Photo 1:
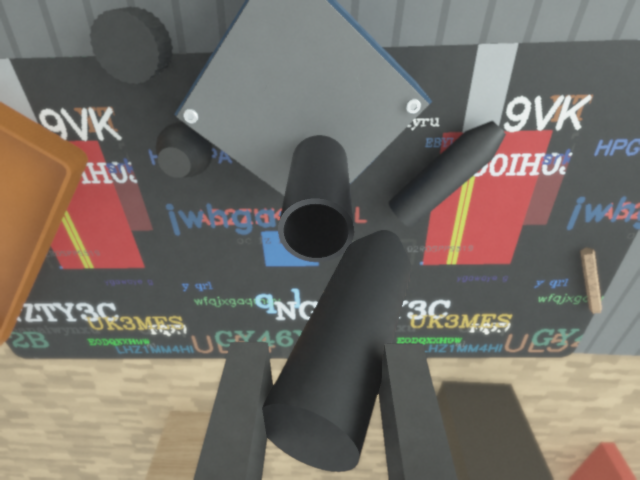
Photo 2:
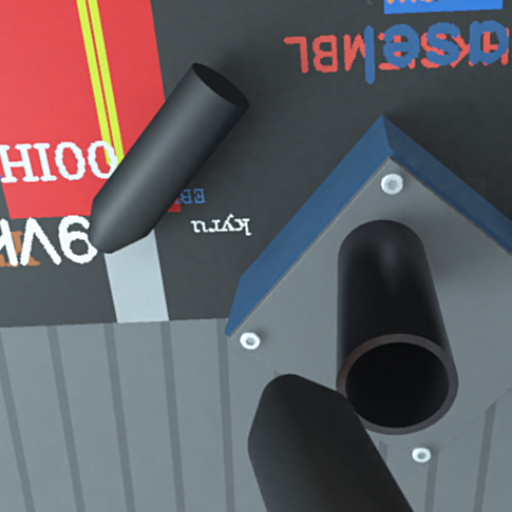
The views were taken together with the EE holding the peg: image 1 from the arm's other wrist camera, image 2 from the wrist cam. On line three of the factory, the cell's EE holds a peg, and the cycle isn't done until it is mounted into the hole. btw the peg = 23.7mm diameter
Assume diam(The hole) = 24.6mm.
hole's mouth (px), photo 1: (316, 232)
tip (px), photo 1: (385, 243)
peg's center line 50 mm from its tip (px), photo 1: (344, 344)
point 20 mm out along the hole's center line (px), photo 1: (314, 265)
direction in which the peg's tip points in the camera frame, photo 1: [0.35, -0.54, 0.76]
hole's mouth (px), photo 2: (397, 386)
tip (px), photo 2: (285, 395)
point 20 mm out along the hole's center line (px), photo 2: (404, 445)
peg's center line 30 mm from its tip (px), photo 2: (326, 487)
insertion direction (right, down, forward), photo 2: [-0.02, -0.38, 0.93]
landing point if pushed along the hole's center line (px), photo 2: (286, 383)
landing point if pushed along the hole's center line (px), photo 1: (384, 236)

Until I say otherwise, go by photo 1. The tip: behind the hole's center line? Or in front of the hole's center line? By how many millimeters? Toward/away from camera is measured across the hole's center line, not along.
behind, 4 mm

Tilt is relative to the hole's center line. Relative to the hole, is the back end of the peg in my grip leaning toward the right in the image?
No

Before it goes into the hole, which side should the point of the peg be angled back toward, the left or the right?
It should be angled back toward the left.
